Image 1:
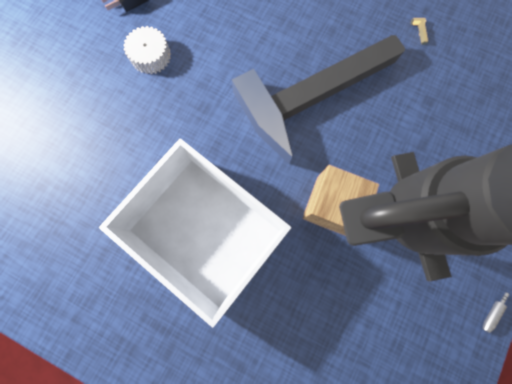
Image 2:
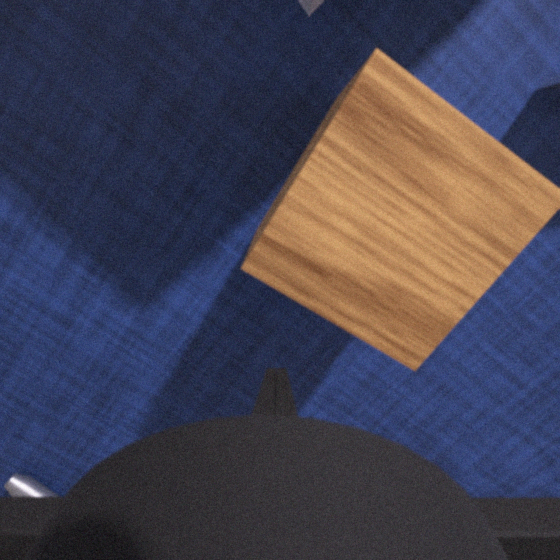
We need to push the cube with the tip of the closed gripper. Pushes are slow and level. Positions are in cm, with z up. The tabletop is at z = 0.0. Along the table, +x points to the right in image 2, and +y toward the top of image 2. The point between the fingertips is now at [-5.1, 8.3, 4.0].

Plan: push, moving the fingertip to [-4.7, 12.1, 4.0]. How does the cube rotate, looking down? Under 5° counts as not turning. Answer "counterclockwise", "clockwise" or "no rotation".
clockwise
